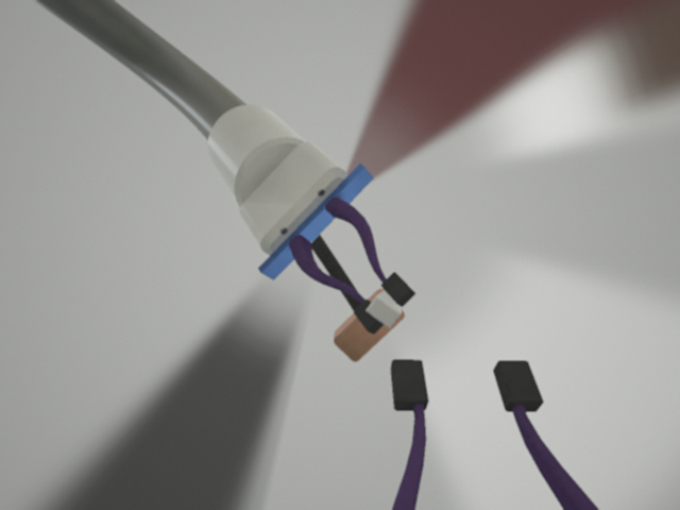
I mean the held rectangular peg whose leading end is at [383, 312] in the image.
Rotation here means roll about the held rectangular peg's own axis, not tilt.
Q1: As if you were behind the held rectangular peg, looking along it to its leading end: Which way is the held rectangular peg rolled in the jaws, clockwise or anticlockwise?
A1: clockwise
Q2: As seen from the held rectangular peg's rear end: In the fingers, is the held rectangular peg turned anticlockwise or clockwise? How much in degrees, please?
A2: clockwise, 9.6 degrees
